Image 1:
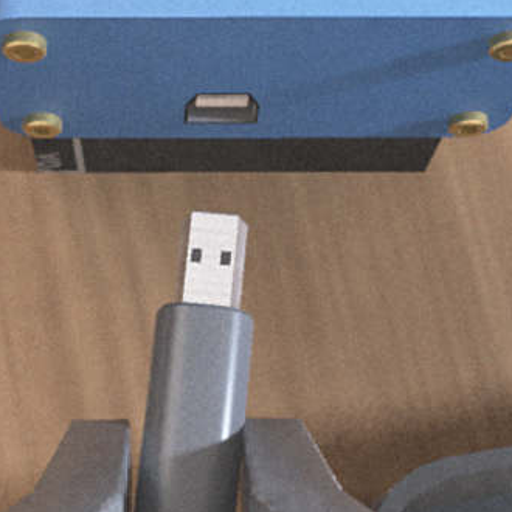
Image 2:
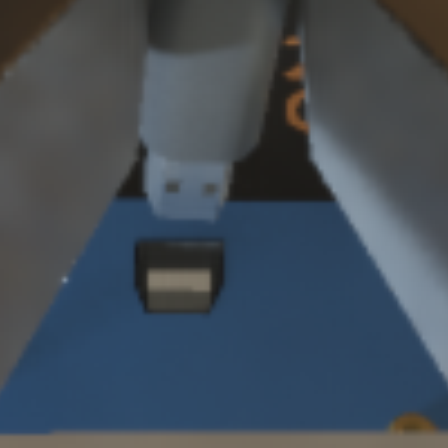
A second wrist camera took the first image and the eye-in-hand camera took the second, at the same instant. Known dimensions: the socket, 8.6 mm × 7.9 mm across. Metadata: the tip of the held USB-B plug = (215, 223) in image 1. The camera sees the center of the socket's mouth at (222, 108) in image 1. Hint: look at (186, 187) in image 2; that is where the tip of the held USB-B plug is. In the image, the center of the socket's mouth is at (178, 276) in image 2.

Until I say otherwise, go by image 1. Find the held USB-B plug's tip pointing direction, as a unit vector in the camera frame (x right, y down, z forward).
[0.11, -0.96, 0.27]
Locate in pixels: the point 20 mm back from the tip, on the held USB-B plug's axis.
(198, 380)
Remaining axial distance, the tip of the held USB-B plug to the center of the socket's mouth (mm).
15.0 mm
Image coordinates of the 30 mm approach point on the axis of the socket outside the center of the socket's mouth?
(225, 339)
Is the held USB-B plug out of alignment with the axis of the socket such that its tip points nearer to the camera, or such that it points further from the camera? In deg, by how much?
1° further
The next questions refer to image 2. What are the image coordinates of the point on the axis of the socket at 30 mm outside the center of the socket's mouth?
(171, 102)
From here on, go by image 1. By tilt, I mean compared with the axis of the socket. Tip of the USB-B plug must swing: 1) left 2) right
1
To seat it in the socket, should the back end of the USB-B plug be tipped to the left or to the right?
right
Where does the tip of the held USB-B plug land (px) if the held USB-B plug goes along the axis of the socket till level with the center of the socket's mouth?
(213, 111)
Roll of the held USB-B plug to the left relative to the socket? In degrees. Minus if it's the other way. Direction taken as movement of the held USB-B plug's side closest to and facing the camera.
+1
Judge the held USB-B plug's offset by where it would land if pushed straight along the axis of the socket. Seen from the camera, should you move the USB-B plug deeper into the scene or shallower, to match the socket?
Shallower
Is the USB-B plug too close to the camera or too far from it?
Too far
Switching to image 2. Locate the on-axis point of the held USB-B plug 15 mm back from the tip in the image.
(201, 98)
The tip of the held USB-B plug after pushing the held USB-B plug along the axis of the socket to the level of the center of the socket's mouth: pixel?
(189, 269)
